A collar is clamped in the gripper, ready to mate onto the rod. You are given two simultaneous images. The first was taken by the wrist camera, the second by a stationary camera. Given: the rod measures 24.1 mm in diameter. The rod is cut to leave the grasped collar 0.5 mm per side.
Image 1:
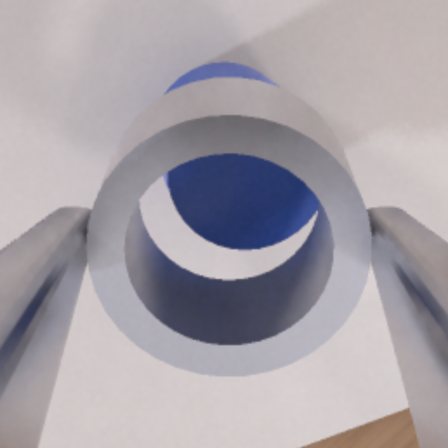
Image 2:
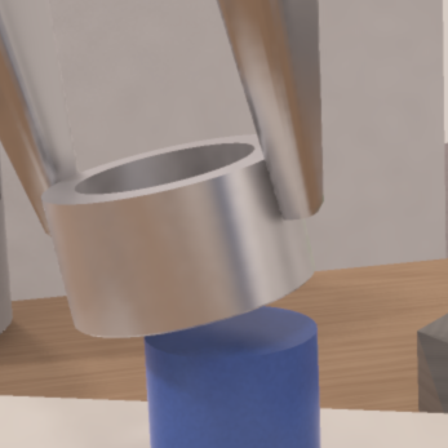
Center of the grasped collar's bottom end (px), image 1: (229, 198)
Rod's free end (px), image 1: (250, 171)
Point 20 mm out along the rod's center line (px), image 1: (282, 213)
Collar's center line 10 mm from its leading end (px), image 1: (229, 226)
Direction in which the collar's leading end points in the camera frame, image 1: [0.00, -0.37, 0.93]
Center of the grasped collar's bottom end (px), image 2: (196, 295)
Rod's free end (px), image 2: (231, 330)
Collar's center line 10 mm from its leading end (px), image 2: (179, 226)
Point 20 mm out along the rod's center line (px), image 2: (224, 191)
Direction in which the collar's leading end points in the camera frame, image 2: [0.20, 0.95, 0.23]
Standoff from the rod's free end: 5 mm
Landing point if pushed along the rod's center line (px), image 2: (197, 331)
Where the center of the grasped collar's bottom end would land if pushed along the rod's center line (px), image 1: (222, 187)
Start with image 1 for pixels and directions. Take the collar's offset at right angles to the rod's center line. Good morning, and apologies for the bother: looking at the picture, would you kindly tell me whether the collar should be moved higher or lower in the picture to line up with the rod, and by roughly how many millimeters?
Higher, by 2 mm
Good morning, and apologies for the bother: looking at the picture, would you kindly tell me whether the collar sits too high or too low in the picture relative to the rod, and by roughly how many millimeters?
Too low, by 2 mm
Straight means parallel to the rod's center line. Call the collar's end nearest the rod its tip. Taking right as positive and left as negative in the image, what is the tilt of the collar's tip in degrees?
9.9°
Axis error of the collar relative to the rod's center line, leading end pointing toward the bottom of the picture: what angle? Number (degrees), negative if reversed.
-4.0
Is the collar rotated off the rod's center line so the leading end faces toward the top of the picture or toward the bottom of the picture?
Up
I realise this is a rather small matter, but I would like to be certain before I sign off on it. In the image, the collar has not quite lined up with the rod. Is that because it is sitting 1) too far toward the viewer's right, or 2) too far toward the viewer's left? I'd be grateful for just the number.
2
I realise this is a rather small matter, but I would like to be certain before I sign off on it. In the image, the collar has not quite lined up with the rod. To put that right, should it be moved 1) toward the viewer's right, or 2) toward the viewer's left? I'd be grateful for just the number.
1
